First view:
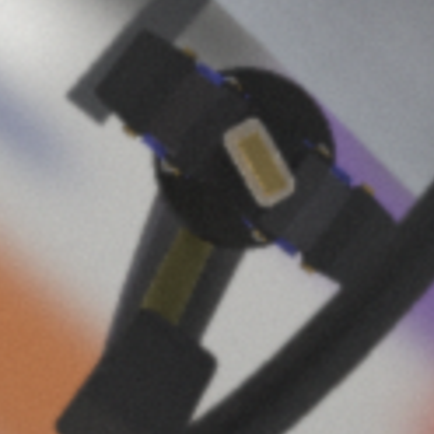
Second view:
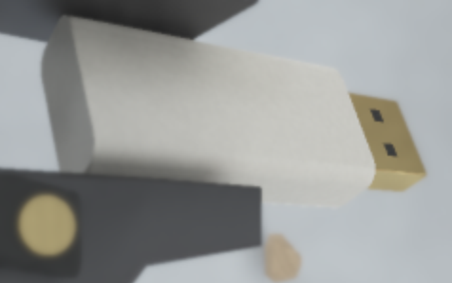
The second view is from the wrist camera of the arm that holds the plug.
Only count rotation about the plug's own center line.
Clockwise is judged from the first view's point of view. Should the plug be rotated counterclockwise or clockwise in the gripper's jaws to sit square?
counterclockwise
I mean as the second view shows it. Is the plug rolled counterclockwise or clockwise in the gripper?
counterclockwise
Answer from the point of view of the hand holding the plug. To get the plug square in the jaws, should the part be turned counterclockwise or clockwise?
clockwise
